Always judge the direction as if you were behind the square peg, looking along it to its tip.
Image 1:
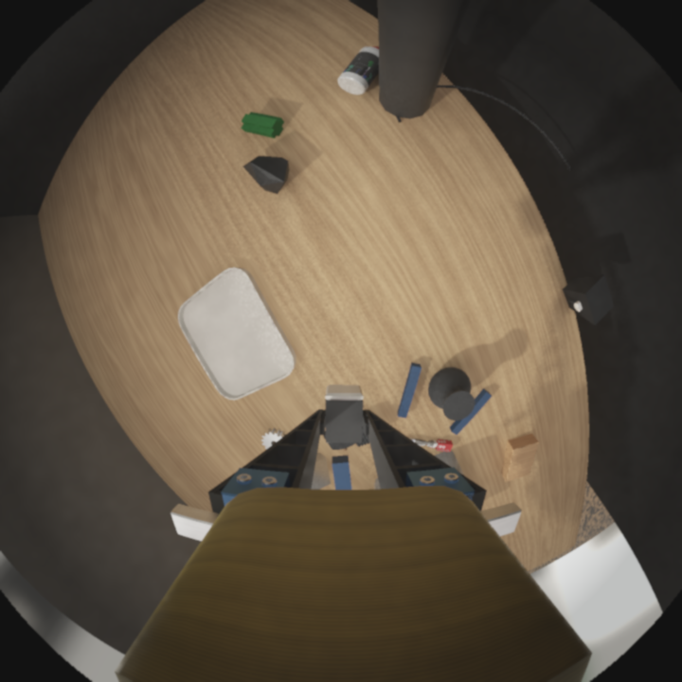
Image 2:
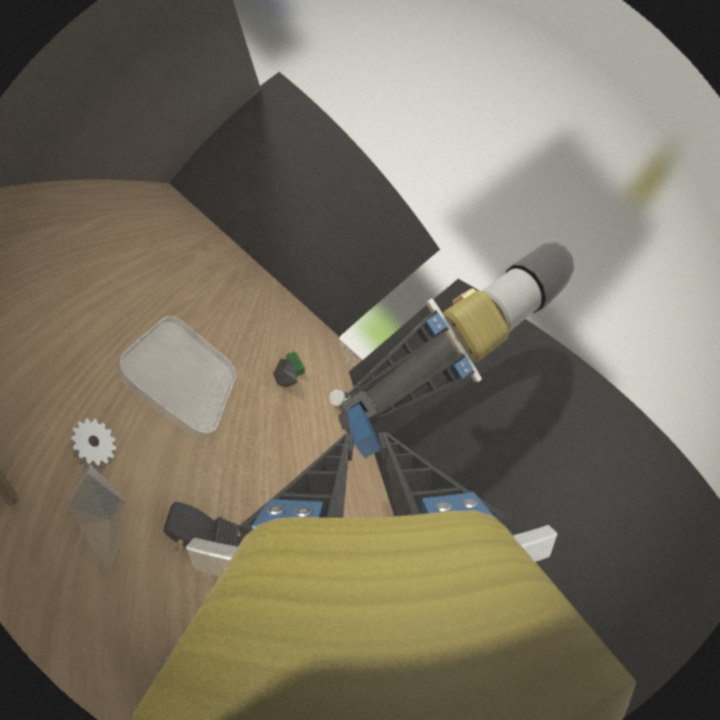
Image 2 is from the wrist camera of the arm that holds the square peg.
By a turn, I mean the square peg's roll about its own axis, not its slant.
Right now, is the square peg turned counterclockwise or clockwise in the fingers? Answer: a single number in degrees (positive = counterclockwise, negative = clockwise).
31
